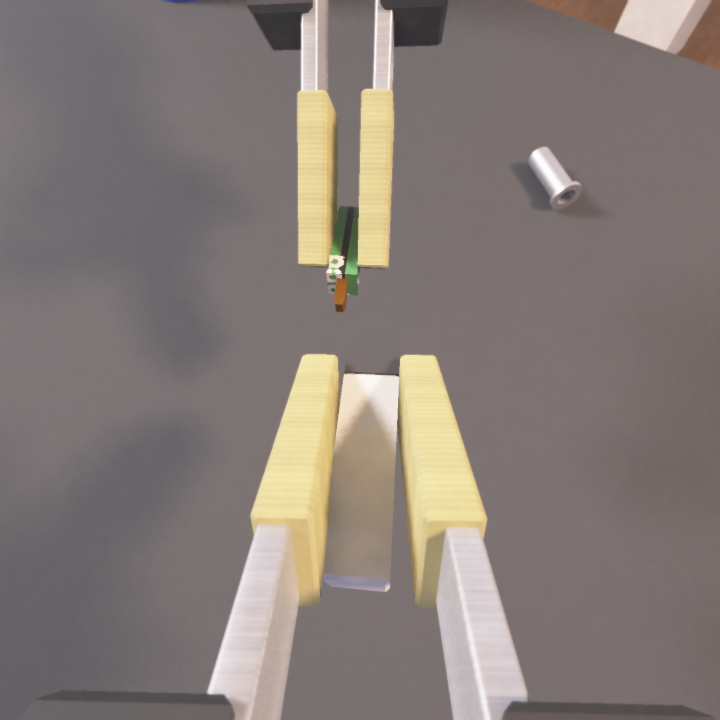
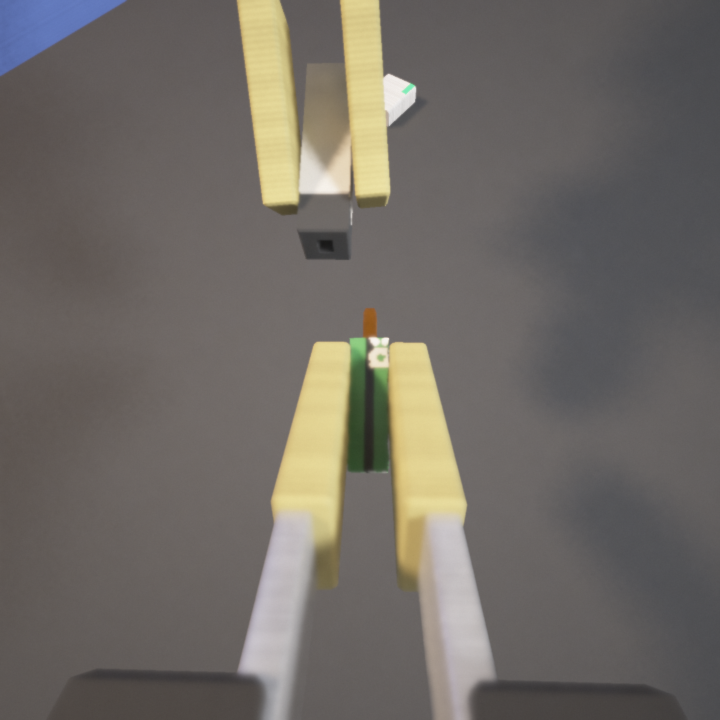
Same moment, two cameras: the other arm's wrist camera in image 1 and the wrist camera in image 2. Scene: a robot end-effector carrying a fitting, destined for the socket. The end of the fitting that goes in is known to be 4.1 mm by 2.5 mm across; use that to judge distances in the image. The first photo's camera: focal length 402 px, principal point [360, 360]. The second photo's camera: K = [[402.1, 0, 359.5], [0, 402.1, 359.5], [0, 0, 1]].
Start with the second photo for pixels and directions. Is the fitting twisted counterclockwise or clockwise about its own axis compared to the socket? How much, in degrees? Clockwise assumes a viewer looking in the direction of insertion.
counterclockwise, 3°

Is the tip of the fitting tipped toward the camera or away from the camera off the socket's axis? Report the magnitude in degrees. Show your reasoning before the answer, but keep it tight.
If it were straight, the fitting would be seen about 68° from end-on
It's seen about 65° from end-on
Its tail end leans 68 - 65 = 3° toward the camera, so its tip points away from the camera
Answer: away, 3°

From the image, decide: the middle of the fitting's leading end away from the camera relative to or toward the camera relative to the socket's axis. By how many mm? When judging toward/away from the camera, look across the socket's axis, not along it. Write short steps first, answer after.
The second photo: tip at [370, 310], socket at [325, 246]
The first photo: tip at [339, 308], socket at [375, 354]
Let g be the gap along the axis, d the offset away from the second photo's camera, and s the offset to the right in the second photo
s ≈ 9.3 mm
In the second photo it looks 11.7 mm out along the axis: 0.86 g + 0.5 d - 0.03 s = 11.7
In the first photo it looks 9.7 mm out along the axis: 0.82 g - 0.57 d - 0.08 s = 9.7
Solving: g = 13.4 mm, d = 0.9 mm
Answer: away, 0.9 mm

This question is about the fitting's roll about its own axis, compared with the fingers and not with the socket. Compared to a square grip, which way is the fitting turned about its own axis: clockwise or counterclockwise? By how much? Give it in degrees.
counterclockwise, 3°
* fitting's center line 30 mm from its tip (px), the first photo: [352, 219]
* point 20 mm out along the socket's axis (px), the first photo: [381, 283]
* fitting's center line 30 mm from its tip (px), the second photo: [368, 467]
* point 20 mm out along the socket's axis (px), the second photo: [321, 340]
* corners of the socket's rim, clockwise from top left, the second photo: [316, 240], [332, 240], [334, 252], [319, 252]
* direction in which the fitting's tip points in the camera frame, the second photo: [0.02, -0.95, 0.30]
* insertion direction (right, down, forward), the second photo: [0.02, -0.97, 0.25]
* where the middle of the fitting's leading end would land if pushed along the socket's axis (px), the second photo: [371, 250]
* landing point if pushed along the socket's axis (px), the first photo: [331, 356]
